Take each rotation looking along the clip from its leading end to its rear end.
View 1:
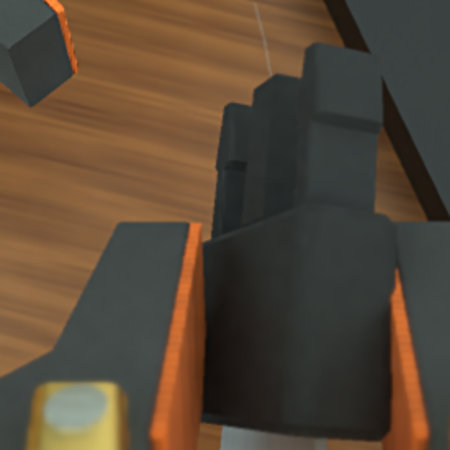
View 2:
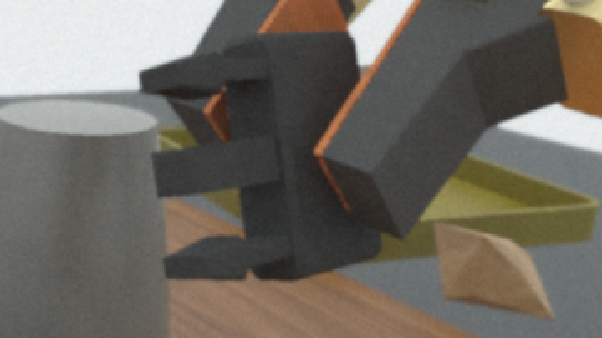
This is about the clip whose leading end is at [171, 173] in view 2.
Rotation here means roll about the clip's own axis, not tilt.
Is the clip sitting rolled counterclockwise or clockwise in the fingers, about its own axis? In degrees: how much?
23.6° counterclockwise

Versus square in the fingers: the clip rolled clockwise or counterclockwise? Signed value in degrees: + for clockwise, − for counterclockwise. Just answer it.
-23.6

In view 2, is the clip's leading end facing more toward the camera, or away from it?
Toward
